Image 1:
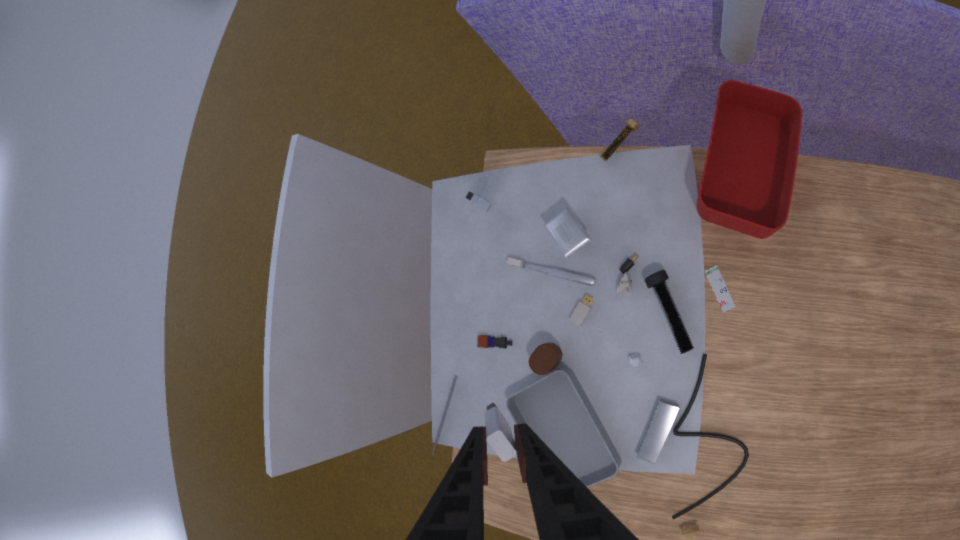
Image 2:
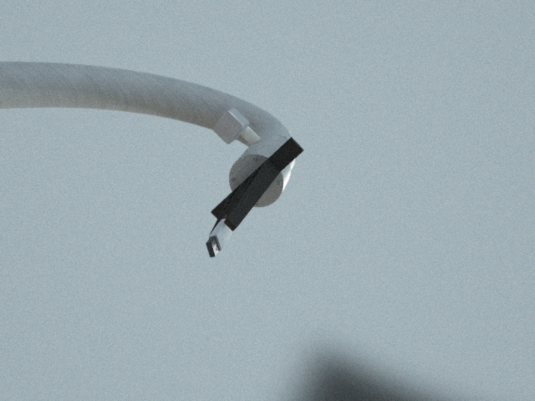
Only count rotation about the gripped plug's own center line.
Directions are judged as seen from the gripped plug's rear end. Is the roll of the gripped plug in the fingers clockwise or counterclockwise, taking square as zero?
counterclockwise
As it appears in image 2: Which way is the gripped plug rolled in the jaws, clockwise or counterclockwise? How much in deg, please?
clockwise, 30 degrees
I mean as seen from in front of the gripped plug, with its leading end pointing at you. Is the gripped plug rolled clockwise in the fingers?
yes
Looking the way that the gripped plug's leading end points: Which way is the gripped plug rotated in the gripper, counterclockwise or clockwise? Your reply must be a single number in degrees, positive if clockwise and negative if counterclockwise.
-30
